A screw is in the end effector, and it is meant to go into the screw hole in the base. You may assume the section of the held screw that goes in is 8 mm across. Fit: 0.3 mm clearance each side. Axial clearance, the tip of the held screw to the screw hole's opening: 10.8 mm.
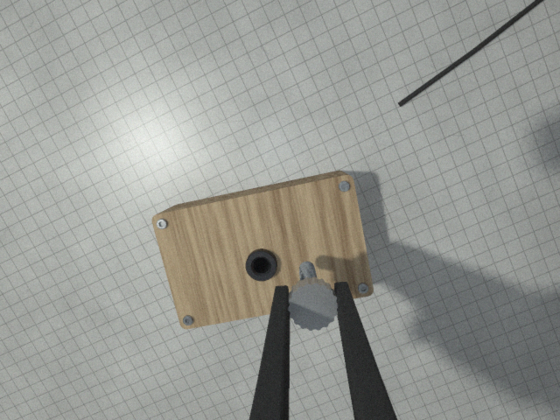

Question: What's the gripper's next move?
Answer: Move the screw 23.4 mm left and 5.3 mm farther from the camera. Then guide it straight in.

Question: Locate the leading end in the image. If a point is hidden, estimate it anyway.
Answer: [306, 268]

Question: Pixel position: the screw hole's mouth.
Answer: [261, 266]

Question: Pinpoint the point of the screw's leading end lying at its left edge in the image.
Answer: [299, 267]

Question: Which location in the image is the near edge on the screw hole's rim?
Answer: [261, 258]

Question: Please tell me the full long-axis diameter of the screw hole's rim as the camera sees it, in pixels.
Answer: 16 px

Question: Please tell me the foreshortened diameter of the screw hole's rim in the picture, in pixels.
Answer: 15 px

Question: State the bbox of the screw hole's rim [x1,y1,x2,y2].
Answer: [253, 258, 269, 274]

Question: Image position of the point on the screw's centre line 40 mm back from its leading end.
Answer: [312, 301]

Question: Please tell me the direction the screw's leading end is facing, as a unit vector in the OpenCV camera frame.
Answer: [0.02, -0.17, 0.99]

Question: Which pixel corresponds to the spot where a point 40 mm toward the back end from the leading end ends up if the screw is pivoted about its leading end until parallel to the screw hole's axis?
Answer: [309, 301]

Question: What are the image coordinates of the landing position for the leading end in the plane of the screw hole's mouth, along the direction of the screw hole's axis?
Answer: [306, 261]
